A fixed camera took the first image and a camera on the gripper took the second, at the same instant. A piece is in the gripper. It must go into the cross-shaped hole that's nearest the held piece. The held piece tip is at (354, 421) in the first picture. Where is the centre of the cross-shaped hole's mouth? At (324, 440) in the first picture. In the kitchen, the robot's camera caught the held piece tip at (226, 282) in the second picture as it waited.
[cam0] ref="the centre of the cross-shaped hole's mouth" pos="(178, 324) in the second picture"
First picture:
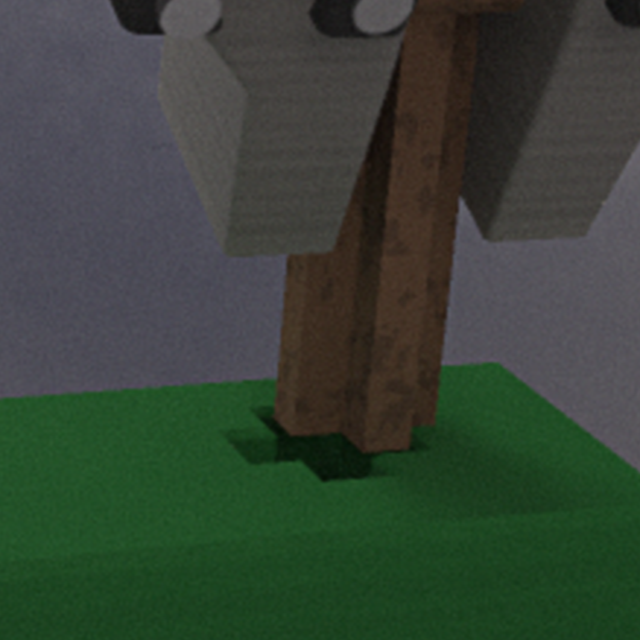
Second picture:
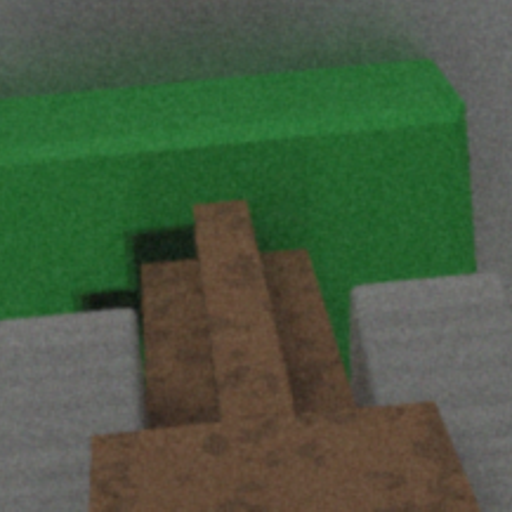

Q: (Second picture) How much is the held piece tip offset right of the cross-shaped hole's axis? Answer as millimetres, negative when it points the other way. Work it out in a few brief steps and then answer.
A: Tip at (226, 282), cross-shaped hole at (178, 324)
Gap along the axis ≈ 0.2 mm
Pushed straight in, it lands at (226, 281)
Its miss has a component of 52.9 px right
Scale that way ≈ 12.08 px/mm
Offset = 52.9 / 12.08 = 4.4 mm
Answer: 4.4
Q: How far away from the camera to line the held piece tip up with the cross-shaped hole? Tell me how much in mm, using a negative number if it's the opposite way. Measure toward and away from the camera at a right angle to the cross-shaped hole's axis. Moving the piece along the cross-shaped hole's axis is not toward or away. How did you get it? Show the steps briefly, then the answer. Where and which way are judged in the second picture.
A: The second picture: tip at (226, 282), cross-shaped hole at (178, 324)
The first picture: tip at (354, 421), cross-shaped hole at (324, 440)
Let g be the gap along the axis, d the offset away from the second picture's camera, and s the offset to the right in the second picture
s ≈ 4.4 mm
In the second picture it looks -2.9 mm out along the axis: 0.42 g + 0.9 d - 0.04 s = -2.9
In the first picture it looks 1.9 mm out along the axis: 0.93 g - 0.34 d + 0.17 s = 1.9
Solving: g = 0.1 mm, d = -3.1 mm
Answer: 3.1
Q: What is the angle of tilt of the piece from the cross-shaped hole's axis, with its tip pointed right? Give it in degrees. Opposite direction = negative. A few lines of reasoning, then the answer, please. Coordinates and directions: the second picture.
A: Tip at (226, 282)
30 mm back along its center line: (260, 482)
If it were straight, that would be at (260, 482)
The difference has a component of 0.0 px right
At about 15.95 px/mm, that's 0.0 / 15.95 = 0.0 mm
Its tail end leans asin(0.0 / 30) = 0° that way
Answer: 0
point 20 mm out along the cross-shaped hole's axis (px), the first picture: (344, 222)
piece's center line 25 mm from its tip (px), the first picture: (380, 150)
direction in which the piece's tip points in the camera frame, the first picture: [-0.04, 0.93, 0.37]
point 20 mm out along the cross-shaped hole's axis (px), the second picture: (189, 453)
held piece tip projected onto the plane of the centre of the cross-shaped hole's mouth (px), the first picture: (354, 422)
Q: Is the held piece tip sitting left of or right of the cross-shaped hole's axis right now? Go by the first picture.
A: right
